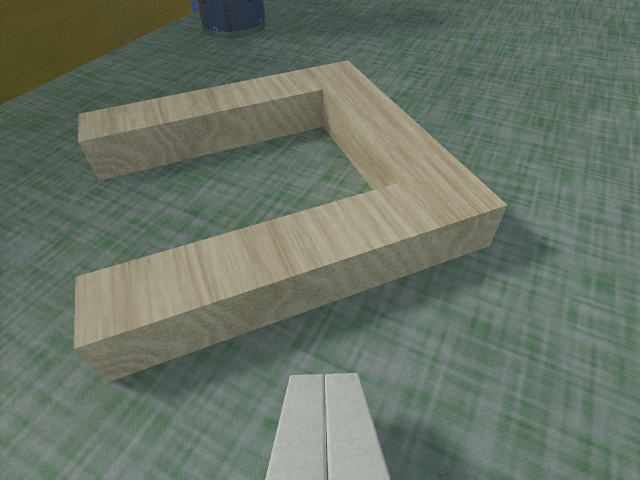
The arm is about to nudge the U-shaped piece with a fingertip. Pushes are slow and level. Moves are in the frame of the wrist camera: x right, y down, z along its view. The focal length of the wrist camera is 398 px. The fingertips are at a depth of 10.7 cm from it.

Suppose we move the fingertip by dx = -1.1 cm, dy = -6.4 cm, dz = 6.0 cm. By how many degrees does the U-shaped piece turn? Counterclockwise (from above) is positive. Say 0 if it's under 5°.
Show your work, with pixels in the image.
The push goes from (325, 407) to (297, 194).
In the image, it goes mostly up.
The center of mass is at (291, 165).
The push's line passes through the center of mass.
Pushing up, through the center of mass, slides it with almost no turn.
Answer: 0

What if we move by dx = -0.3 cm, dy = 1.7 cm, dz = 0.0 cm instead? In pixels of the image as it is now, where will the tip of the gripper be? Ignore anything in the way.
(313, 471)
